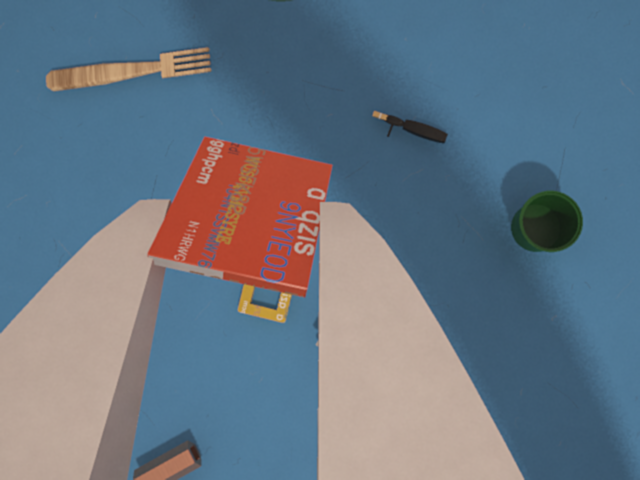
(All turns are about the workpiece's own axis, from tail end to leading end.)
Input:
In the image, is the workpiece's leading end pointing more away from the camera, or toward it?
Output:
Away
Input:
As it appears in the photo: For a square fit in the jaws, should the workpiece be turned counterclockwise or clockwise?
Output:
Counterclockwise
